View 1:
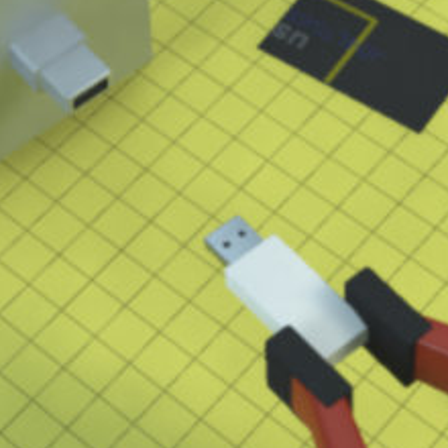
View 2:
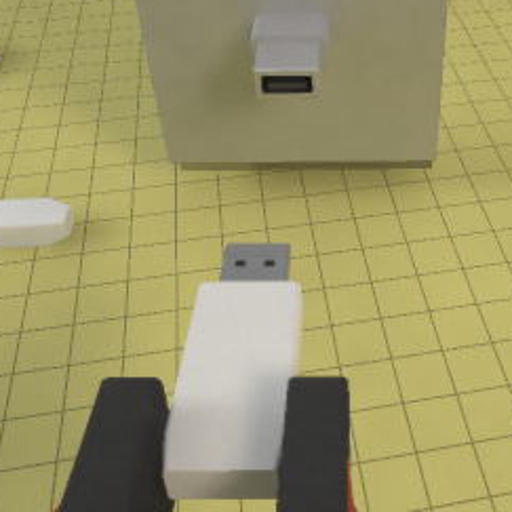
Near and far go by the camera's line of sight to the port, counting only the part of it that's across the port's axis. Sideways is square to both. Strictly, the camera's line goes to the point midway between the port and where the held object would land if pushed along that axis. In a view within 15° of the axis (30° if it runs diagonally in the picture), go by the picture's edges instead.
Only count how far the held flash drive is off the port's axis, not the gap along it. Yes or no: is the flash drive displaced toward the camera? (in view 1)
Yes

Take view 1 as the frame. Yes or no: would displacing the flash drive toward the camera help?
No

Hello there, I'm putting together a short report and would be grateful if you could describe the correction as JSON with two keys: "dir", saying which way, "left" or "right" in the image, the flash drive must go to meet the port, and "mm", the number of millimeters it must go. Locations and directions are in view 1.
{"dir": "right", "mm": 1.0}

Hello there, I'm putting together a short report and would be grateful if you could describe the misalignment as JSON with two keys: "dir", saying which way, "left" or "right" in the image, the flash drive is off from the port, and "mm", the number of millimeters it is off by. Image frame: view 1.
{"dir": "left", "mm": 1.0}

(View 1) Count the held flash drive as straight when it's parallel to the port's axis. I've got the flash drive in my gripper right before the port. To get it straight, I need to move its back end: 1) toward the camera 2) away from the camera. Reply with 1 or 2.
2
